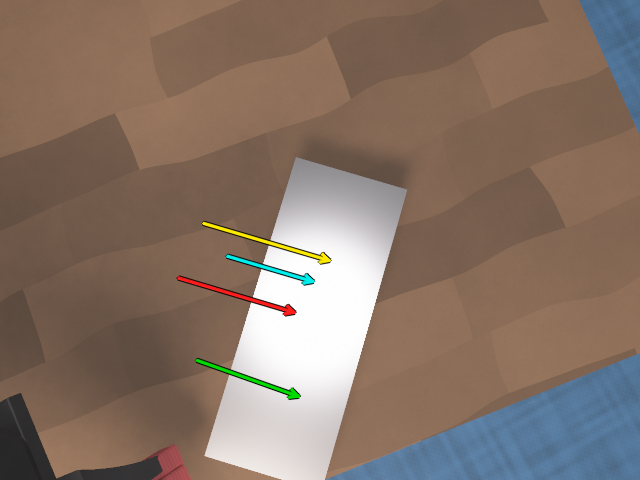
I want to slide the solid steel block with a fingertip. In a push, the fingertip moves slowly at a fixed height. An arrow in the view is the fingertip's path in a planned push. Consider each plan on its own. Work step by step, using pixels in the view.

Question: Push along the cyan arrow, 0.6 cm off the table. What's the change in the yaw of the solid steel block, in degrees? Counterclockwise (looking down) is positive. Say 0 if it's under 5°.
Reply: Center of mass: (308, 319)
Path: (227, 256) to (312, 281)
Looking along the push, its line passes 1.8 cm left of the center of mass.
Pushing on the left turns it clockwise.
Answer: -20

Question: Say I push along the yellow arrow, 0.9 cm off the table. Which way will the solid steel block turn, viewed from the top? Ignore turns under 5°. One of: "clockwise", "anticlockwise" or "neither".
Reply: Center of mass: (308, 319)
Path: (203, 223) to (328, 260)
Looking along the push, its line passes 3.0 cm left of the center of mass.
Pushing on the left turns it clockwise.
Answer: clockwise
